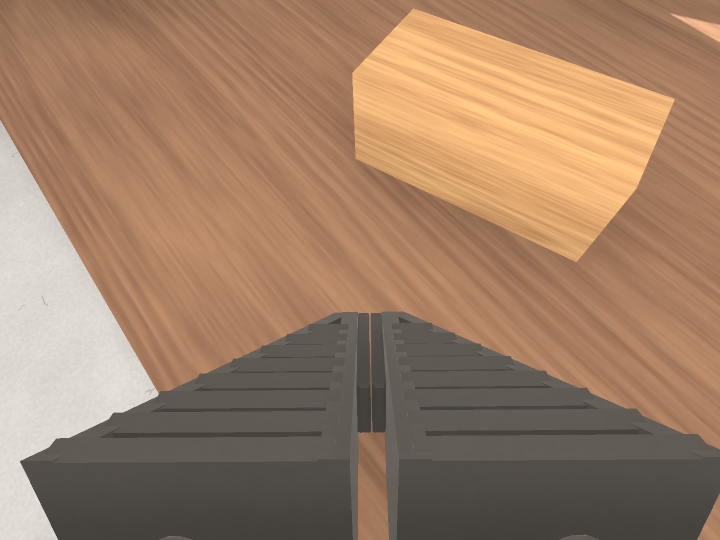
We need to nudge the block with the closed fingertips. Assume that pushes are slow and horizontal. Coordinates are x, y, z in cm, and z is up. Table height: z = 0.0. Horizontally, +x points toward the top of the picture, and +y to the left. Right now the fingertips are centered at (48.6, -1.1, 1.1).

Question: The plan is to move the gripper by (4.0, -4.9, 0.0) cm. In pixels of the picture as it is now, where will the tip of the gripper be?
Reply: (576, 172)

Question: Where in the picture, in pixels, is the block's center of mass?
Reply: (493, 133)

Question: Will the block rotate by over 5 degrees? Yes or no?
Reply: Yes
